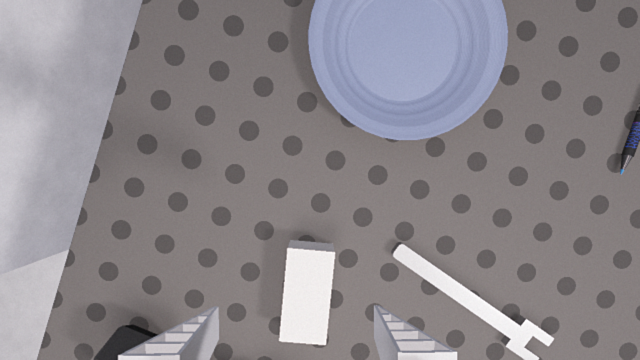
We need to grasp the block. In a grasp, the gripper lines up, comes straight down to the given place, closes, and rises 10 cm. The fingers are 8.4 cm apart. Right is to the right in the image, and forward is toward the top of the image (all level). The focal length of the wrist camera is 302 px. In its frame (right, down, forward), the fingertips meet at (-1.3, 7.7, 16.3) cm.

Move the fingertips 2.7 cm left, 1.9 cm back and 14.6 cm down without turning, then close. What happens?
A finger hits the block on the way in.
